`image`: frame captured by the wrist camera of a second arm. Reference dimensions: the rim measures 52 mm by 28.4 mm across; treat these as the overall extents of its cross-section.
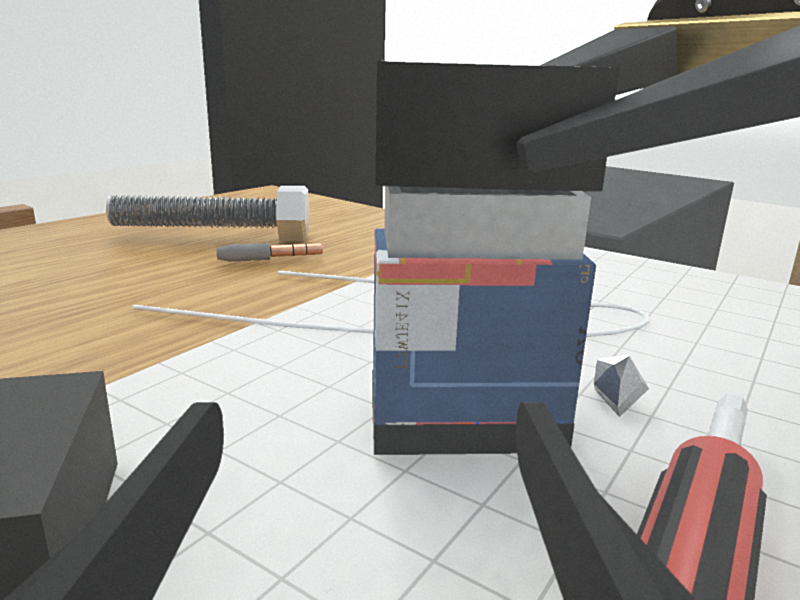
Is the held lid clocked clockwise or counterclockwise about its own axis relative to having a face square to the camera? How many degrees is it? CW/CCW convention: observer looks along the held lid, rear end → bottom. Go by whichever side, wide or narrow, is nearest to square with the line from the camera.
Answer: 8° counterclockwise
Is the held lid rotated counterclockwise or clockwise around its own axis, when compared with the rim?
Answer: clockwise
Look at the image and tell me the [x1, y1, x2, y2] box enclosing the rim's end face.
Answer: [385, 174, 591, 196]
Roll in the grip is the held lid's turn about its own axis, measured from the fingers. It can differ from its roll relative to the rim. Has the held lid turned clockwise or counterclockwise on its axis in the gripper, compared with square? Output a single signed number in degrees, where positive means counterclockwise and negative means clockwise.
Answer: -23
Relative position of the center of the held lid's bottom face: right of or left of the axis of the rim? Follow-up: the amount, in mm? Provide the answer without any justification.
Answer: 0.3 mm left
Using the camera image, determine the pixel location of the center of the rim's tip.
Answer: (481, 185)
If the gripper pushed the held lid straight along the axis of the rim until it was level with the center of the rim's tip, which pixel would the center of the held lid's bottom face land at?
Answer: (480, 184)
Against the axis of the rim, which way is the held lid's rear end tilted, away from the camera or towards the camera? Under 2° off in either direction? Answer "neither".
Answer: neither
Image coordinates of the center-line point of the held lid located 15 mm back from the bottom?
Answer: (484, 121)
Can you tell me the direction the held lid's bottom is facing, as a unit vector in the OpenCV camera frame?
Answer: [-0.03, 0.93, 0.35]
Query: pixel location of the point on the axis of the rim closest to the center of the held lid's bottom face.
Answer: (481, 177)
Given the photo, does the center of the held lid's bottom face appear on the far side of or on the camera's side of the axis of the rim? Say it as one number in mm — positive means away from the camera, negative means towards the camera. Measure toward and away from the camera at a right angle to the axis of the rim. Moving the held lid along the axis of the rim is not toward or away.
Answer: 0.3
